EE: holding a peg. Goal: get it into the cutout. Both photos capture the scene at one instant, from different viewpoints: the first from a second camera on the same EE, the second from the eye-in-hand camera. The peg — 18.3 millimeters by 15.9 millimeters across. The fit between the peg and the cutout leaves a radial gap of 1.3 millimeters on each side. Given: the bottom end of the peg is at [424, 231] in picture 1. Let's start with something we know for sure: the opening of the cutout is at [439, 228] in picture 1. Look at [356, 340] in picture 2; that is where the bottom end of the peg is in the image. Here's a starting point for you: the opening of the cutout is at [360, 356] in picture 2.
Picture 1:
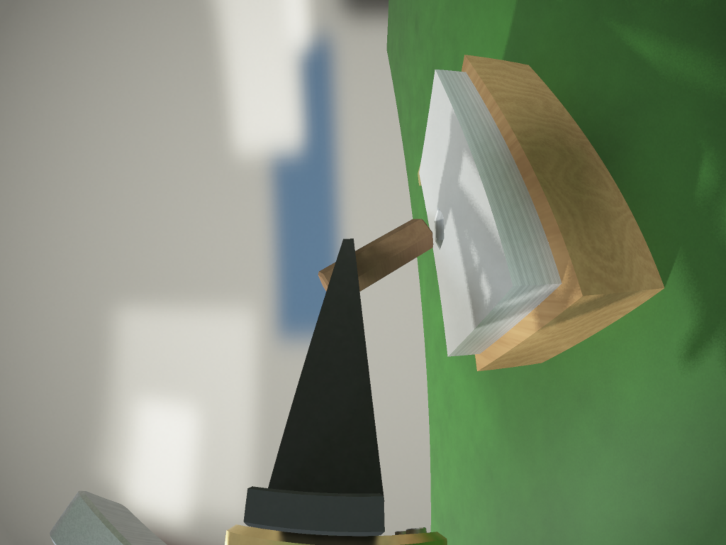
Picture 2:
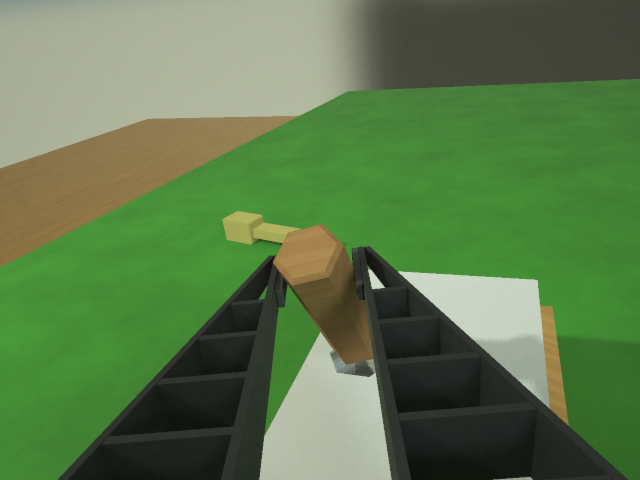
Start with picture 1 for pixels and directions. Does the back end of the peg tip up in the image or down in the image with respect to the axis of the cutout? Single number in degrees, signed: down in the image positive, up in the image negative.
+26
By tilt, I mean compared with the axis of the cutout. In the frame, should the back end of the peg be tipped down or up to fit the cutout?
up
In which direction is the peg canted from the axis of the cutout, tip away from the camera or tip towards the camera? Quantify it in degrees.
19° away
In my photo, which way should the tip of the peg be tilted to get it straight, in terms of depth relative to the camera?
Toward the camera
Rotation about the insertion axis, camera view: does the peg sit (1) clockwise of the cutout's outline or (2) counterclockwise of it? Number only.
2
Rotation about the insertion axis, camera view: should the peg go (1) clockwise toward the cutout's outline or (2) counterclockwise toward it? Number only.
1
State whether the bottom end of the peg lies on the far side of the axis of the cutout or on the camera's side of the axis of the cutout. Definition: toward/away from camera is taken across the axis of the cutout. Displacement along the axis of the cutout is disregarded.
camera's side
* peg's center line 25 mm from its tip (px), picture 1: [384, 255]
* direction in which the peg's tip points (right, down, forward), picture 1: [0.84, -0.49, 0.24]
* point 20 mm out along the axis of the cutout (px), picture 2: [355, 307]
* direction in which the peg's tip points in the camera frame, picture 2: [0.27, 0.54, 0.80]
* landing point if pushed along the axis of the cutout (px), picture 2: [358, 359]
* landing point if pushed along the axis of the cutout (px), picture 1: [439, 231]
